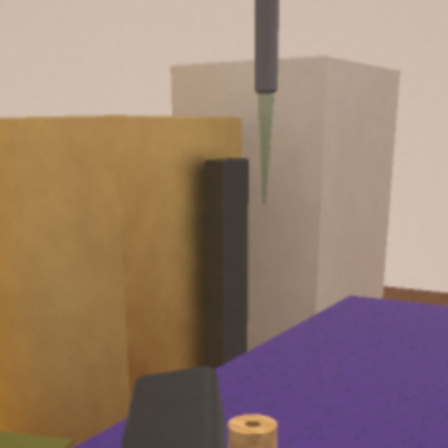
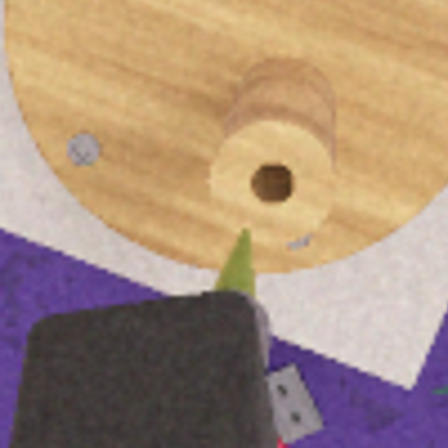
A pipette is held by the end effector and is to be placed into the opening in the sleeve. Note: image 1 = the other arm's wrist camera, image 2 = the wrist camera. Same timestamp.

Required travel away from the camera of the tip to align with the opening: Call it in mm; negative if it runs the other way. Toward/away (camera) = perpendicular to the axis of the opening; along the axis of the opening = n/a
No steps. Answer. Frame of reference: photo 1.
-11.0
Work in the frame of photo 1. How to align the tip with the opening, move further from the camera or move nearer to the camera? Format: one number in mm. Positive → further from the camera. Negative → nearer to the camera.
-11.0
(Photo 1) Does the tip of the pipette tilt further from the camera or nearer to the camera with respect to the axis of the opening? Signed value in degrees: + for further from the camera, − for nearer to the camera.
0
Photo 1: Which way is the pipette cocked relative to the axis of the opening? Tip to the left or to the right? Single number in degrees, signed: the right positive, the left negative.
0
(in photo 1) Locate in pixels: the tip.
(264, 205)
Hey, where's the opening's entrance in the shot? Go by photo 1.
(252, 424)
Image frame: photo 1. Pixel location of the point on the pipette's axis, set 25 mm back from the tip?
(265, 130)
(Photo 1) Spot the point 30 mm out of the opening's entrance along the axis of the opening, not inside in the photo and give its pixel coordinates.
(253, 349)
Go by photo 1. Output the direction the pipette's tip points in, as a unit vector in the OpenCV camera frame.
[0.01, 0.93, 0.36]
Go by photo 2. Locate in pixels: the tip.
(245, 233)
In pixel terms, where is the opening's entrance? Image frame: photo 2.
(272, 183)
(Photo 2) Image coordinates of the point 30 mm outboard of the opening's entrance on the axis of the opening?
(265, 229)
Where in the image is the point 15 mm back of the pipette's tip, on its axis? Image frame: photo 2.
(238, 268)
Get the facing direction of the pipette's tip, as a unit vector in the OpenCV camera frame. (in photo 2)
[0.06, -0.23, 0.97]
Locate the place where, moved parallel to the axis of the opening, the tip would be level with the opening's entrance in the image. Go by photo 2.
(270, 107)
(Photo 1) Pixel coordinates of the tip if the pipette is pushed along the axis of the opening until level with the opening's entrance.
(261, 413)
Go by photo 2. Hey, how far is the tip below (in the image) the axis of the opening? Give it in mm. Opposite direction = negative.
-11.4
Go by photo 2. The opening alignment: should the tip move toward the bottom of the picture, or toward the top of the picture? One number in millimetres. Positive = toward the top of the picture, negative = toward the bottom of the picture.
-11.4
